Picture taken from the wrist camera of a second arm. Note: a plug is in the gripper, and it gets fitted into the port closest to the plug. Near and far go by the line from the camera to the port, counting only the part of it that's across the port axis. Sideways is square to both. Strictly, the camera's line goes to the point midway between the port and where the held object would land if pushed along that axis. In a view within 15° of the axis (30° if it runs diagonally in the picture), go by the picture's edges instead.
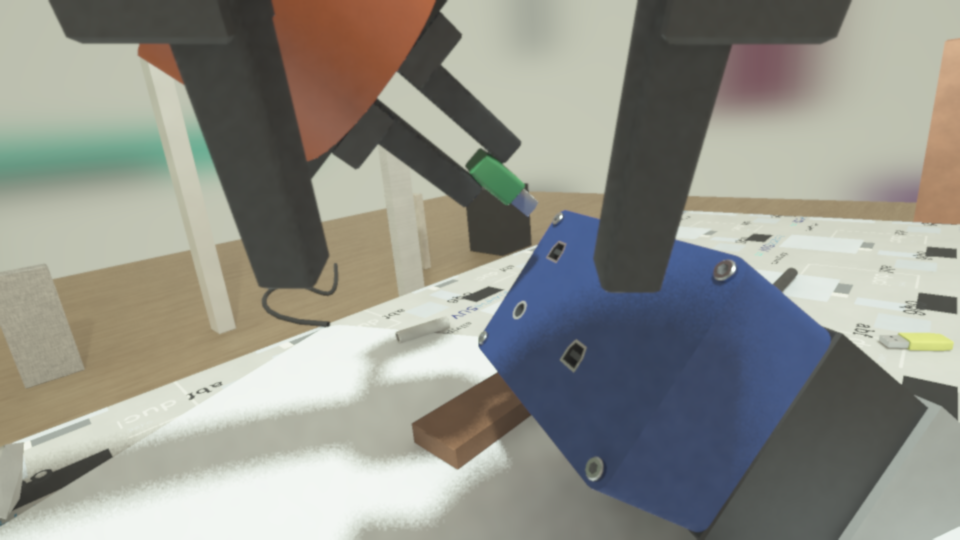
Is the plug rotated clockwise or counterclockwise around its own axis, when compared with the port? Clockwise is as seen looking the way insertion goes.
Clockwise
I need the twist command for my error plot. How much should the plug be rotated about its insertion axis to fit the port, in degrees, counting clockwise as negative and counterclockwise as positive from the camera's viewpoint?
14.6°
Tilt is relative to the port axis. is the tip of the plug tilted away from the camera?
yes
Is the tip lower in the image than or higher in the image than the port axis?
Higher
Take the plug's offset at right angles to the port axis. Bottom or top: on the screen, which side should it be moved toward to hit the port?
bottom
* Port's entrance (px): (556, 251)
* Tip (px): (530, 206)
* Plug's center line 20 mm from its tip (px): (499, 180)
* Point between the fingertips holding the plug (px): (489, 171)
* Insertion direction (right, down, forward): [0.79, 0.47, 0.40]
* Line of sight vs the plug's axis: 53.8°
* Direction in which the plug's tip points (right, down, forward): [0.68, 0.44, 0.59]
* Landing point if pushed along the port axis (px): (568, 233)
